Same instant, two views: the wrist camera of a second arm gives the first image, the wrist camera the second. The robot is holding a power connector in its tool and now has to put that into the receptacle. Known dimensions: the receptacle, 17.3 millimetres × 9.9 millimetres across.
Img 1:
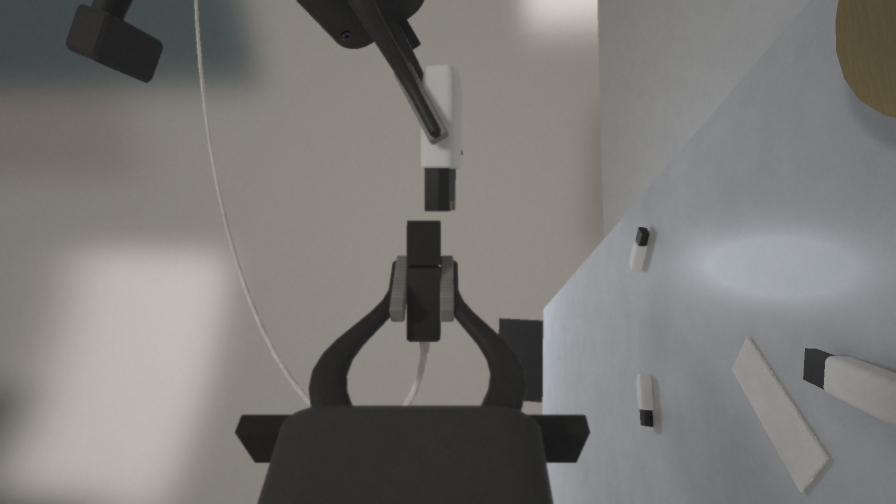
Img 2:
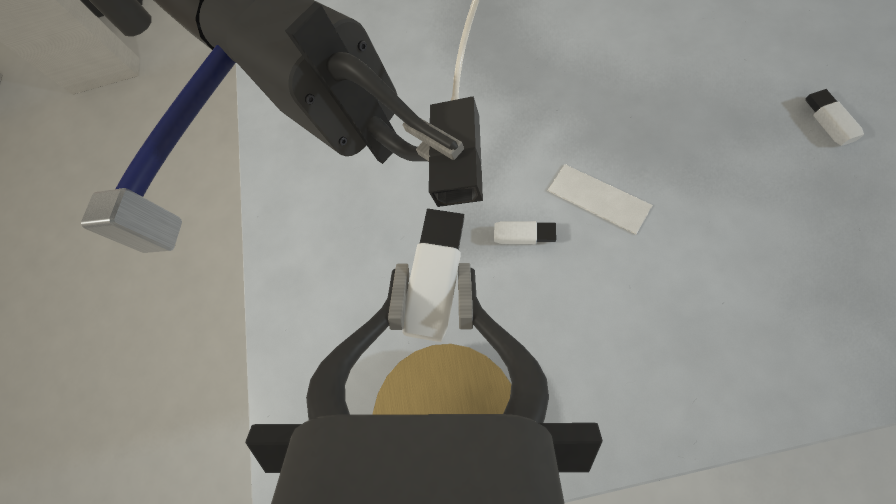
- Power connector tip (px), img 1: (441, 210)
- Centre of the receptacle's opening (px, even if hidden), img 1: (424, 223)
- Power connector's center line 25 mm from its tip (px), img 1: (441, 149)
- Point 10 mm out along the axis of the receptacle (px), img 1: (425, 200)
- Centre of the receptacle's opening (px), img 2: (456, 196)
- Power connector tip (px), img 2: (445, 215)
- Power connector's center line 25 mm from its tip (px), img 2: (435, 267)
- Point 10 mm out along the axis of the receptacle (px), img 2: (456, 216)
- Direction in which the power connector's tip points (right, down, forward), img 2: [0.17, -0.93, 0.34]
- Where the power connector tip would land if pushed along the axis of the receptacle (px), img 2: (445, 206)
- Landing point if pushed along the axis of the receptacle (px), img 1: (441, 221)

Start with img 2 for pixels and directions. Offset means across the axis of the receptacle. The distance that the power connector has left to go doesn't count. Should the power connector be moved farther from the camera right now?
No

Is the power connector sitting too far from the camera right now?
Yes

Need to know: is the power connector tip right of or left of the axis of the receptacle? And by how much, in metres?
0.0047 m left

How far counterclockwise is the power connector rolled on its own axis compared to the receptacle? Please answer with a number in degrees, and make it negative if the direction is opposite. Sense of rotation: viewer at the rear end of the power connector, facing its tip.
-14

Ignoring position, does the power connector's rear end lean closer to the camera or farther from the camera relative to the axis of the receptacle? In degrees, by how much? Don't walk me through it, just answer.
3 deg farther

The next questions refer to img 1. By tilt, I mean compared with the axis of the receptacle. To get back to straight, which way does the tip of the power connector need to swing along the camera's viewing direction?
Toward the camera

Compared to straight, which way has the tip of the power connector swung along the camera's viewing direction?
Away from the camera
